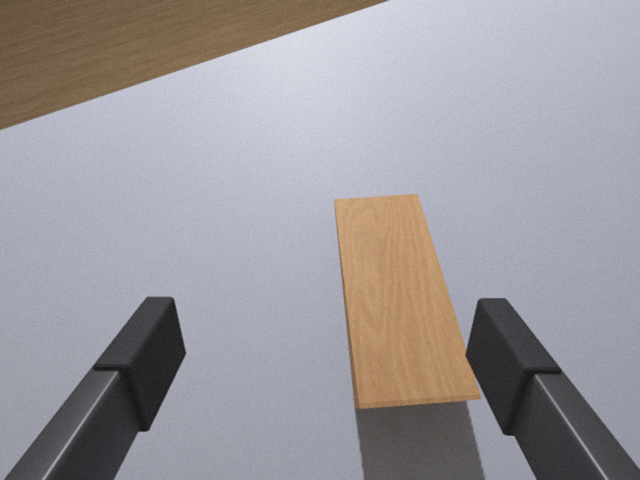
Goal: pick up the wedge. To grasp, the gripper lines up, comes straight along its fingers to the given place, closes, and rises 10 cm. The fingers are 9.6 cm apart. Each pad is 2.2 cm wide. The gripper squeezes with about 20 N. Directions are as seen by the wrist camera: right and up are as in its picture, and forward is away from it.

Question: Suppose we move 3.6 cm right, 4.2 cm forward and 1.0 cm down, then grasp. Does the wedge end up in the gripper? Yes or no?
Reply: Yes

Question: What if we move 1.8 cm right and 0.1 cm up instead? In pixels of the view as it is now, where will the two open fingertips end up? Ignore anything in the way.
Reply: (236, 323) and (526, 325)

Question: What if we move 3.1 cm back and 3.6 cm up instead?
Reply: (132, 211) and (524, 211)

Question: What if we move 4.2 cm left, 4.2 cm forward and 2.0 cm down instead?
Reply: (125, 347) and (337, 348)
